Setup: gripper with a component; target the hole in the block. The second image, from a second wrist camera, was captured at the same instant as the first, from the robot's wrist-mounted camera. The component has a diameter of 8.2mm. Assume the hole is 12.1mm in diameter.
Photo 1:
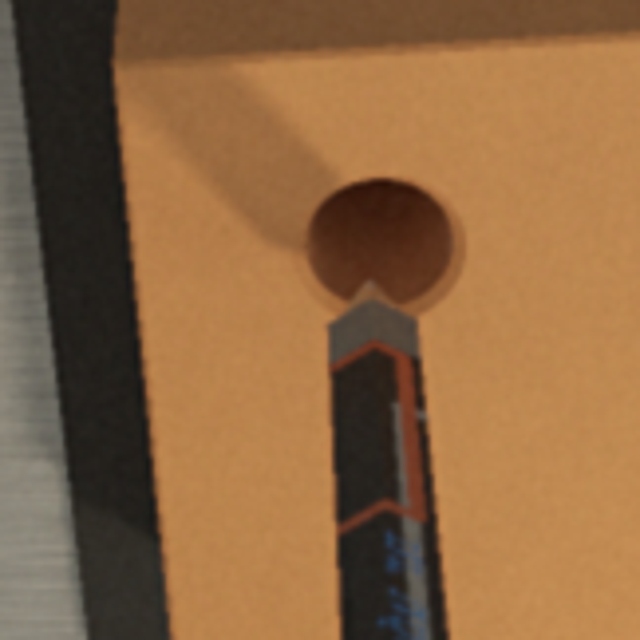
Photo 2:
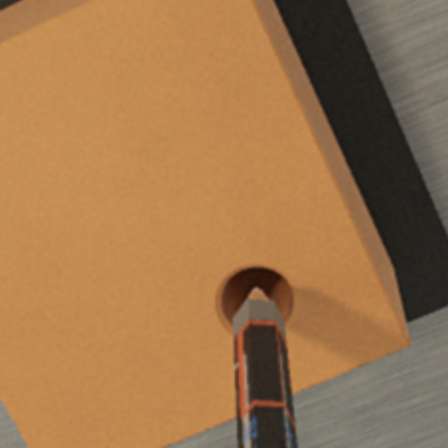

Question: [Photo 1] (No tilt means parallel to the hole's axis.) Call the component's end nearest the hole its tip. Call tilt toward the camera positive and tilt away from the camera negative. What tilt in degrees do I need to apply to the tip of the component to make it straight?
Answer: +4.2°
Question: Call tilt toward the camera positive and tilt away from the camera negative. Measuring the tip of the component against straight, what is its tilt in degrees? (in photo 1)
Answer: -4.2°
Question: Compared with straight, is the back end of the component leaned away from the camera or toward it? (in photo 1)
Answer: Toward the camera
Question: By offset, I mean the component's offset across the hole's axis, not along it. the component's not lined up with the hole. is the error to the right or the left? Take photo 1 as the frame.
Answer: to the left
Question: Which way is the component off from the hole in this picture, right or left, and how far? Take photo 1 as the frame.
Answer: Left, 1.0 mm
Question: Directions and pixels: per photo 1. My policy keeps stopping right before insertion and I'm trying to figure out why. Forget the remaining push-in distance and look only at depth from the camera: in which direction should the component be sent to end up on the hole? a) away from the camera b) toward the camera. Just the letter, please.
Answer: b
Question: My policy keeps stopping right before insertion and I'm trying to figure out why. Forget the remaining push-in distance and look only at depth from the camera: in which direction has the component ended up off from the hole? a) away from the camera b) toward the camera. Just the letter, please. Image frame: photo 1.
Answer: a
